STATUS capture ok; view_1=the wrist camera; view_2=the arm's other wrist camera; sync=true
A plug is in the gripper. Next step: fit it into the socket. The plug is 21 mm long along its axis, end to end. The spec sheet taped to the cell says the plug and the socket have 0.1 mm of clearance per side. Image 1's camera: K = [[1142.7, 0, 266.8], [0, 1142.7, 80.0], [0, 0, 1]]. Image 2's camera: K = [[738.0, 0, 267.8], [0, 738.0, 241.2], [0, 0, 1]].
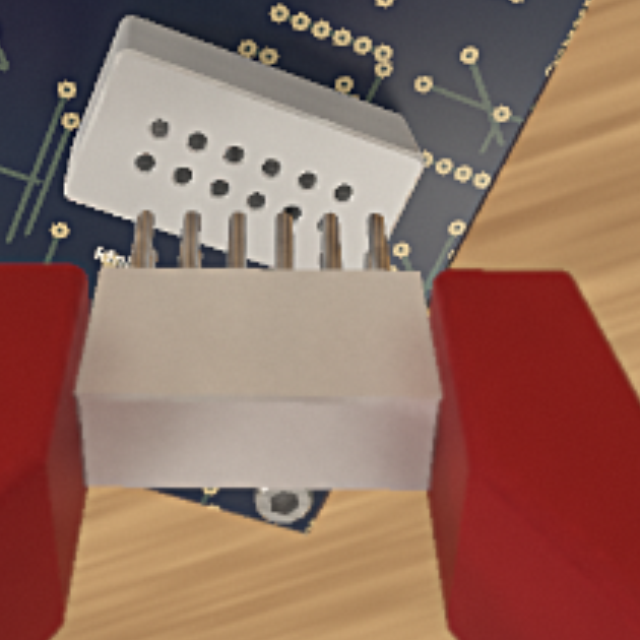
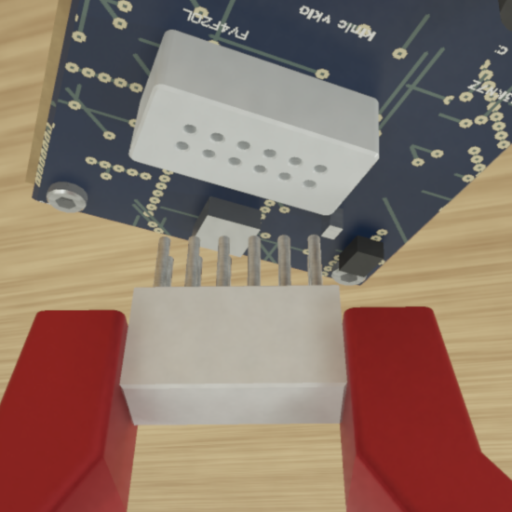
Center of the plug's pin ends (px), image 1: (260, 237)
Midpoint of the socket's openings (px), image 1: (246, 179)
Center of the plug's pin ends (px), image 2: (239, 249)
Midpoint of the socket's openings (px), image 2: (251, 158)
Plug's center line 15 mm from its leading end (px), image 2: (236, 356)
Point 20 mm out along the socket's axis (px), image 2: (237, 296)
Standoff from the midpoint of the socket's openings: 12.9 mm
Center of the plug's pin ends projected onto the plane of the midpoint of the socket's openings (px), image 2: (248, 164)
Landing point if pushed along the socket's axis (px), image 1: (250, 166)

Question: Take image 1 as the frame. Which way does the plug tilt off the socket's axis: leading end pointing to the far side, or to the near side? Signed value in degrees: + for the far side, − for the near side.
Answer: -8.1

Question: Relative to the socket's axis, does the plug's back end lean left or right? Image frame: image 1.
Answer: Left

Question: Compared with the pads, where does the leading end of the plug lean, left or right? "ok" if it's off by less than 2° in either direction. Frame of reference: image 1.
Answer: ok

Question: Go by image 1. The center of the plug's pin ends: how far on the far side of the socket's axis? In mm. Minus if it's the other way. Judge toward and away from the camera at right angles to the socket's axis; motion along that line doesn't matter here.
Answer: -1.2

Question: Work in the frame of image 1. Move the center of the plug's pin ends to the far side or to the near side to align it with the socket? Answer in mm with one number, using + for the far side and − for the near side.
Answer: 1.2

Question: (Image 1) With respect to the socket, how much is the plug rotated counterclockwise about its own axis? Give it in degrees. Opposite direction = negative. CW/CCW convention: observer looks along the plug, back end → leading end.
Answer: 22.4

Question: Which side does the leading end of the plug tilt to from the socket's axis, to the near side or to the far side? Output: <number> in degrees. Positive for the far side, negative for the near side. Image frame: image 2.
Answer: 9.1

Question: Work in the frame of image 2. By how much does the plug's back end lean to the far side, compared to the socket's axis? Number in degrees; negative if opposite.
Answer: -9.1

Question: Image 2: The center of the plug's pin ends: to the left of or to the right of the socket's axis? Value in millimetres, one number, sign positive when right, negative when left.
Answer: -0.3
